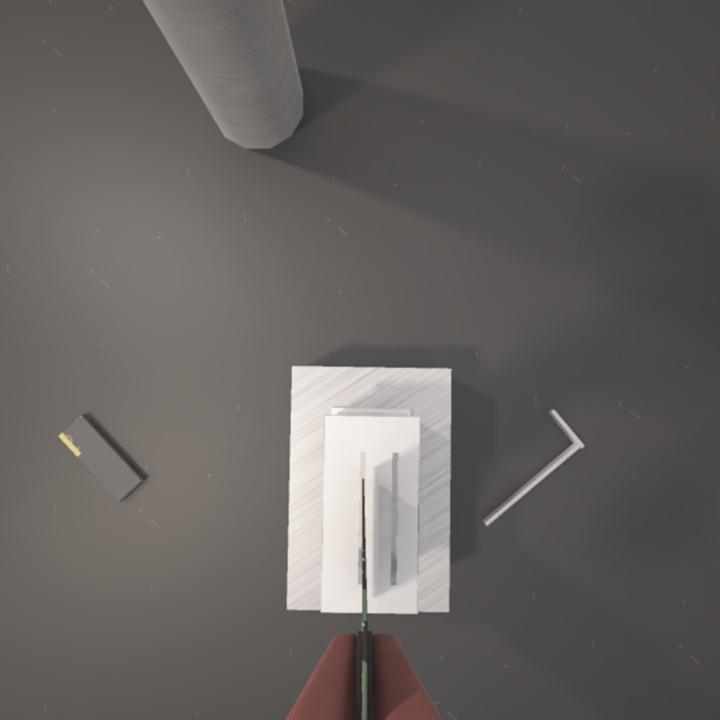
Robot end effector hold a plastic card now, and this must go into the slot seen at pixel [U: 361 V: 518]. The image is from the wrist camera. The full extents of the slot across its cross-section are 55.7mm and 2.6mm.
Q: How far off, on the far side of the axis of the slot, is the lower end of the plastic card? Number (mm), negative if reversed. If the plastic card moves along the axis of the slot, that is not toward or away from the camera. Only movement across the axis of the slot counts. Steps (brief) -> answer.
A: Tip at (363, 545), slot at (361, 518)
Gap along the axis ≈ 6.8 mm
Pushed straight in, it lands at (363, 537)
Its miss has a component of 19.8 px to the far side
Scale that way ≈ 2.4 px/mm
Offset = 19.8 / 2.4 = 8.2 mm
So: 8.2
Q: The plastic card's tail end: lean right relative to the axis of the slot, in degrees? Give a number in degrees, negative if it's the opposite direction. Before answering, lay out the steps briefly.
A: Tip at (363, 545)
50 mm back along its center line: (363, 632)
If it were straight, that would be at (361, 628)
The difference has a component of 2.3 px right
At about 3.69 px/mm, that's 2.3 / 3.69 = 0.6 mm
Its tail end leans asin(0.6 / 50) = 1° that way, so its tip points left
So: 1
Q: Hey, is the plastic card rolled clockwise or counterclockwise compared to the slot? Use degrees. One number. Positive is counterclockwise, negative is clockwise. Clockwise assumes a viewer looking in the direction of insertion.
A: 1
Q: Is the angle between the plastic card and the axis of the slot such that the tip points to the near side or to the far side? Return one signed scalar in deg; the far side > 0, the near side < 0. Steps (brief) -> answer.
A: If it were straight, the plastic card would be seen about 24° from end-on
It's seen about 25° from end-on
Its tail end leans 25 - 24 = 1° to the far side, so its tip points to the near side
So: -1
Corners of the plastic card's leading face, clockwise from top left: (362, 481), (364, 481), (364, 608), (362, 608)
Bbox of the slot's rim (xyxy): [357, 451, 366, 585]
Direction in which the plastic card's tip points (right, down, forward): [-0.01, 0.01, 1.00]
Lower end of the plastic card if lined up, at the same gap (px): (361, 524)
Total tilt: 1 degree
